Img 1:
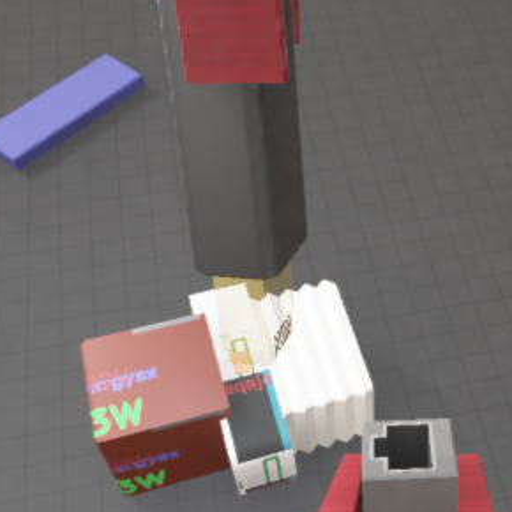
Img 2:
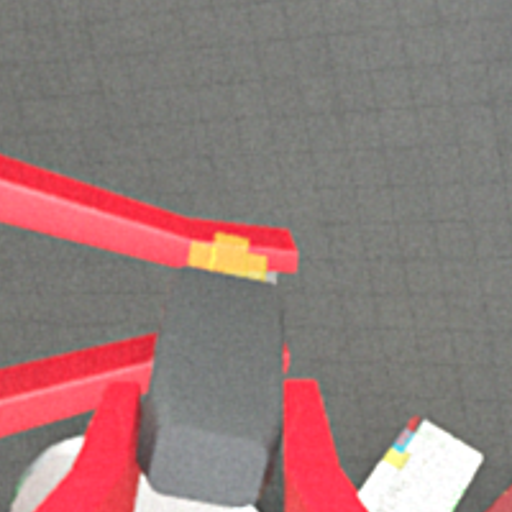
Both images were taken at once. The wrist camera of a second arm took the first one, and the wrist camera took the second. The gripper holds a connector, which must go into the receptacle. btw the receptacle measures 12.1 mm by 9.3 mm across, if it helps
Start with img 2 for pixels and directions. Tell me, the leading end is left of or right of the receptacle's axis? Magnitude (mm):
left, 2.1 mm
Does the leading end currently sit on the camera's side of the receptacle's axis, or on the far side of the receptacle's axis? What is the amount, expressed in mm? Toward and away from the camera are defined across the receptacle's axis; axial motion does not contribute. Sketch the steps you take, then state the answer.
Img 2: leading end at [224, 267], receptacle at [232, 334]
Img 1: leading end at [263, 345], receptacle at [408, 446]
Let g be the gap along the axis, d the offset away from img 2's camera, and s the offset to the right in img 2
s ≈ -2.1 mm
In img 2 it looks -10.2 mm out along the axis: 0.45 g + 0.89 d + 0.01 s = -10.2
In img 1 it looks 15.7 mm out along the axis: 0.8 g - 0.04 d + 0.59 s = 15.7
Solving: g = 20.1 mm, d = -21.6 mm
So: camera's side, 21.6 mm
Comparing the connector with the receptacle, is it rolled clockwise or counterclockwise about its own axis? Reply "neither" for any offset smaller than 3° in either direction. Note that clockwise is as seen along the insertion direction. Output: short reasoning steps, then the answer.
Across its leading end, its midline runs from [188, 260] to [261, 275]
Matched to the receptacle, that would run from [187, 267] to [262, 267]
So it's rolled about 13° clockwise
So: clockwise
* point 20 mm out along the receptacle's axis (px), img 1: [406, 340]
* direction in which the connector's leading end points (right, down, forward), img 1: [-0.01, 0.88, 0.48]
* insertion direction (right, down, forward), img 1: [-0.01, 0.88, 0.48]
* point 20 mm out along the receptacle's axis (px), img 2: [228, 390]
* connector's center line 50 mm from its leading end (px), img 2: [210, 438]
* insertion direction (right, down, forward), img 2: [-0.01, -0.34, 0.94]
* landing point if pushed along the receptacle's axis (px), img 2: [228, 219]
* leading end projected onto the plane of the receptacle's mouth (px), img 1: [274, 452]
